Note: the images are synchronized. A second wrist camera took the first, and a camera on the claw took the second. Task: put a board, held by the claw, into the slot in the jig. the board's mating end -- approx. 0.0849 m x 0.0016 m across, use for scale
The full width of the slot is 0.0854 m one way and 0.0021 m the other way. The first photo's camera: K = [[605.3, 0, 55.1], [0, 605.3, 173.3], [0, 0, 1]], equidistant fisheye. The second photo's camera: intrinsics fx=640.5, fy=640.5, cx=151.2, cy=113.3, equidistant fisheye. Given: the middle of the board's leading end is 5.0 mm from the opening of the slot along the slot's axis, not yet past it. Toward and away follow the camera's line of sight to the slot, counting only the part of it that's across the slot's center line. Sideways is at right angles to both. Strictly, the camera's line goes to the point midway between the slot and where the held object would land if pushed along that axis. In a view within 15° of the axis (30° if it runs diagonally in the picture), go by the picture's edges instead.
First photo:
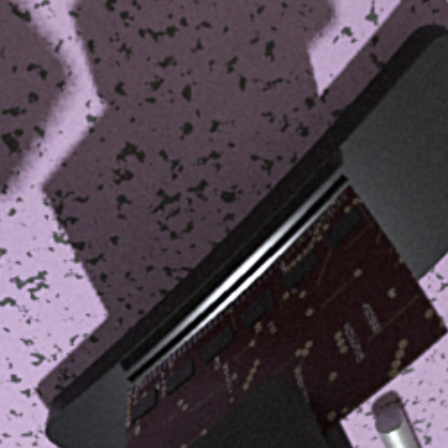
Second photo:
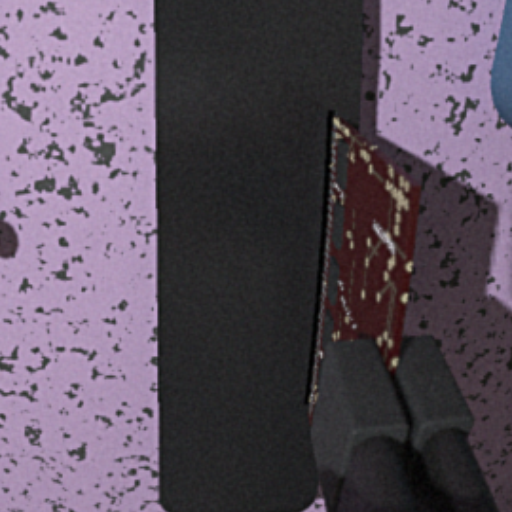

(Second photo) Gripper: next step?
It's lined up and straight, so guide it straight in.

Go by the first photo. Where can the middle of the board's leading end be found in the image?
x=233, y=300

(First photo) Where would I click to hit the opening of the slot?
x=230, y=290

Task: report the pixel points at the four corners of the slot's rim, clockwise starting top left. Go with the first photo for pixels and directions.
x=129, y=376, x=338, y=178, x=343, y=183, x=135, y=380

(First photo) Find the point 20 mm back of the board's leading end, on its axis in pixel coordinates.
x=244, y=350

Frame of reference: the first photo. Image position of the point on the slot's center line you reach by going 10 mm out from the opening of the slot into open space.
x=235, y=312

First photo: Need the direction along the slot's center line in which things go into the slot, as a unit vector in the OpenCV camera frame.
[0.12, -0.40, 0.91]

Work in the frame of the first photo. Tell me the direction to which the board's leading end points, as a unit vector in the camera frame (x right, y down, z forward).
[0.12, -0.40, 0.91]

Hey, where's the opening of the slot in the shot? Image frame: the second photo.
x=322, y=273

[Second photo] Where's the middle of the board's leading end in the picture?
x=325, y=282

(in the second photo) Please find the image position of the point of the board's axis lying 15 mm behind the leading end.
x=338, y=309

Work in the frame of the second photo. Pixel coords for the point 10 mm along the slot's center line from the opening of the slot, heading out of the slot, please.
x=329, y=290

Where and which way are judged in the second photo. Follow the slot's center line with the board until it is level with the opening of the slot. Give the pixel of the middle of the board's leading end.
x=322, y=273

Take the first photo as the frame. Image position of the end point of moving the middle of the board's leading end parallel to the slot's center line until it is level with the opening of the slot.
x=231, y=290
